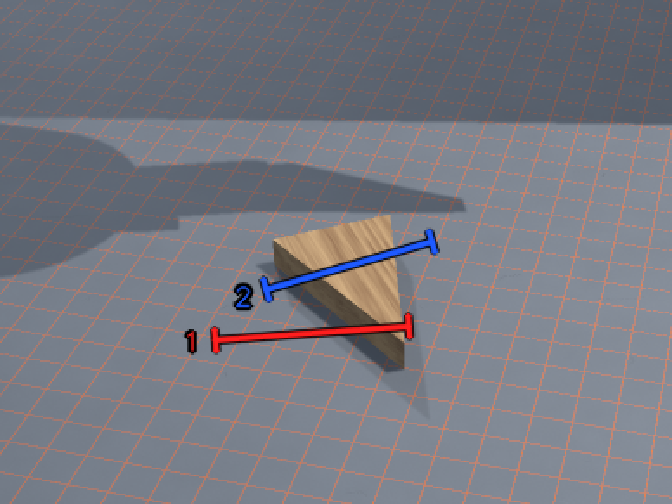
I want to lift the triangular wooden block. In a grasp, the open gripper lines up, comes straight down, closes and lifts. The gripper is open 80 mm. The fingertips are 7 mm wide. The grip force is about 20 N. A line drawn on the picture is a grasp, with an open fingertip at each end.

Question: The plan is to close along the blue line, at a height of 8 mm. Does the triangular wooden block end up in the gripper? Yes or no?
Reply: Yes
